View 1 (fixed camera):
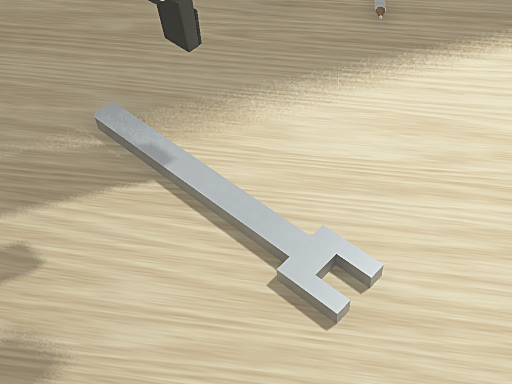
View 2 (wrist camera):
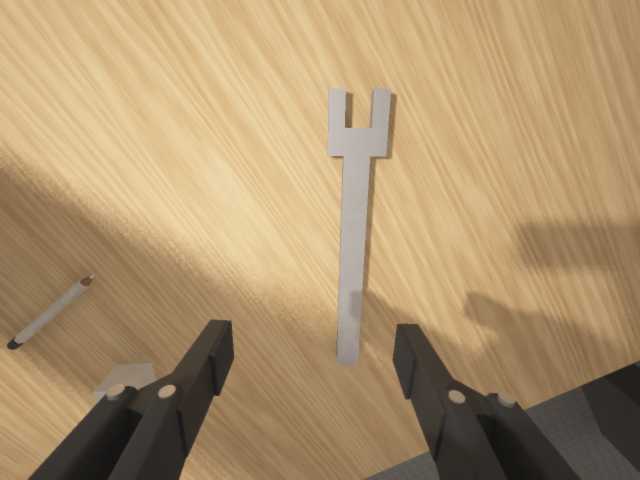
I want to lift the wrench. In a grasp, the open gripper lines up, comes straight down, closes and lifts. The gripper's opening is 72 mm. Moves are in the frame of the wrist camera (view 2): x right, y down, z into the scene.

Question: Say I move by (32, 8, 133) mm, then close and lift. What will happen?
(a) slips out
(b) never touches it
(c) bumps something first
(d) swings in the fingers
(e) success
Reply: b
